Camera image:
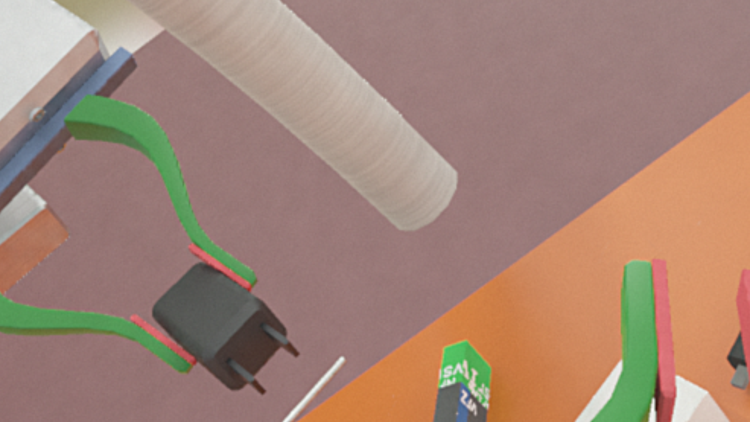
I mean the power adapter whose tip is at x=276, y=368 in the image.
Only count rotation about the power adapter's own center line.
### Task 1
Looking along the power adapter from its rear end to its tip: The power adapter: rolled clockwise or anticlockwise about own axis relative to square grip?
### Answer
Anticlockwise
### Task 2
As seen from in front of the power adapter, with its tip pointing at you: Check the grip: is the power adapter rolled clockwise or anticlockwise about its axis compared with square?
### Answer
Clockwise
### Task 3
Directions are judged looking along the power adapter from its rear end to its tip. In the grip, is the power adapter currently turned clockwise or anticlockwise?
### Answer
Anticlockwise
